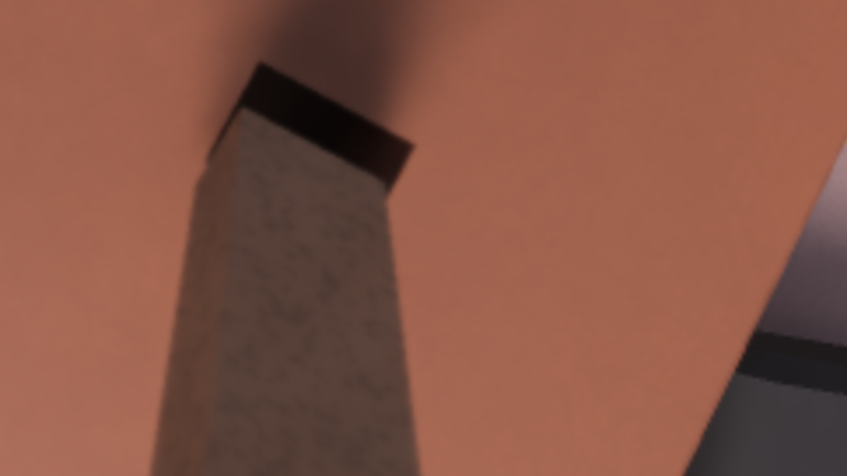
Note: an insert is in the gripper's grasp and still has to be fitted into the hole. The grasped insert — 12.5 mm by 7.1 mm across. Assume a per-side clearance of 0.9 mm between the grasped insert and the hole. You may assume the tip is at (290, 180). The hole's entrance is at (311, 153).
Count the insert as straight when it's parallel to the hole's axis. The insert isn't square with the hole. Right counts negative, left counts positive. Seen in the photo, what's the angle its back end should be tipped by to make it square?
-8°
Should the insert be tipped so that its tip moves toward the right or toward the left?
Its tip should move toward the left.
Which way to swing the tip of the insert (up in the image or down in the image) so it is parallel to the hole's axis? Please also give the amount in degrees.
Down, 14 degrees
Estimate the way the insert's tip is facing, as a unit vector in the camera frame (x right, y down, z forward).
[-0.05, -0.19, 0.98]
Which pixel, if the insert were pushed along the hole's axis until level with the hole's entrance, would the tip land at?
(286, 175)
